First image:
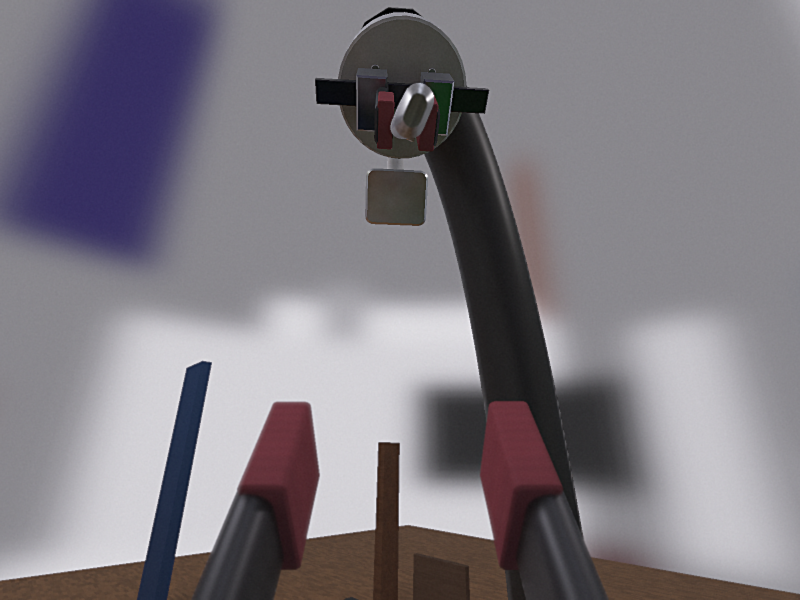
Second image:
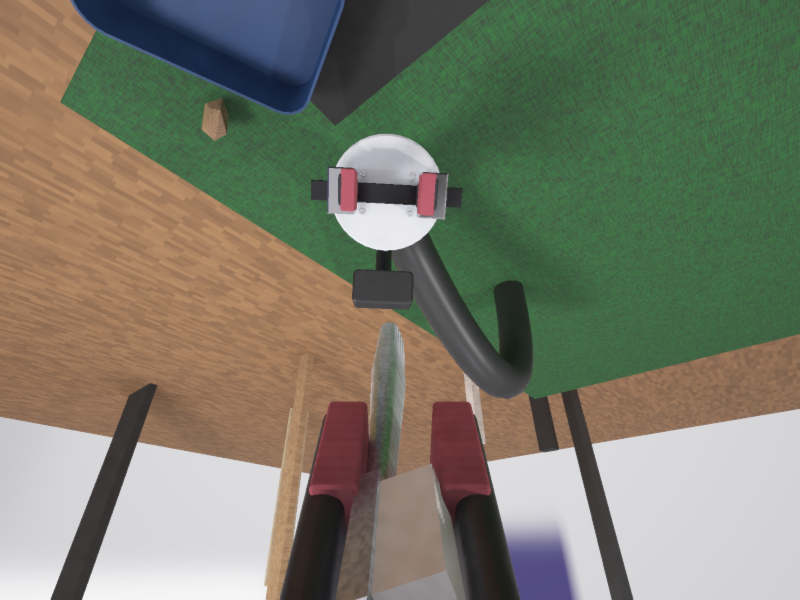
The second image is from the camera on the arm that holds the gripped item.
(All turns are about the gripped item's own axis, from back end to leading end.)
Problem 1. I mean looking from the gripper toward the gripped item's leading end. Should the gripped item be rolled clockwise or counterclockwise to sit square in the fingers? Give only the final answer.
Clockwise
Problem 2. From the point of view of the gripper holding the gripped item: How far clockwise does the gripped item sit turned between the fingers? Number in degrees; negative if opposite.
-21
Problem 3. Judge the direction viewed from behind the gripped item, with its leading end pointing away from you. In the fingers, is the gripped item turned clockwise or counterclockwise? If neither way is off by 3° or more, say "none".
Counterclockwise
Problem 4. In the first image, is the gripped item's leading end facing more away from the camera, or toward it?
Toward
